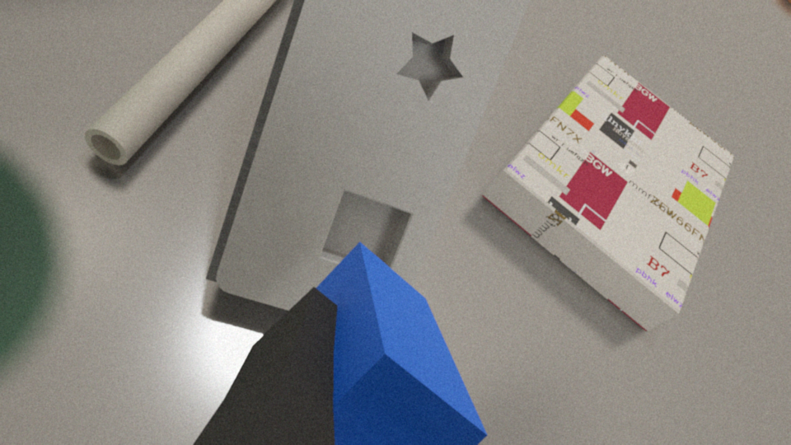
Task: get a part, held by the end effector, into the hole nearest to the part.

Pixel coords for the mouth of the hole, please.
x=365, y=235

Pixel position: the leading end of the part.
x=362, y=302

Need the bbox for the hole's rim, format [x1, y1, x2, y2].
[320, 191, 411, 277]

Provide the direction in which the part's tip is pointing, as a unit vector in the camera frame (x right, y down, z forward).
[-0.12, -0.28, 0.95]

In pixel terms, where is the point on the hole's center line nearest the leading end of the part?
x=381, y=293

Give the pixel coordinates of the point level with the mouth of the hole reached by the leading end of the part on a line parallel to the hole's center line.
x=351, y=242

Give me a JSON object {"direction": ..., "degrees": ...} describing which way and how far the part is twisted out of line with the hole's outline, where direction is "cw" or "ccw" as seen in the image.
{"direction": "cw", "degrees": 23}

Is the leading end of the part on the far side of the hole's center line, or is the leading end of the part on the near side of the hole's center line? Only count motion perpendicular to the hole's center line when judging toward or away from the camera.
far side

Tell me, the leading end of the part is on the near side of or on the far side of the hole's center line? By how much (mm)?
far side, 0.7 mm
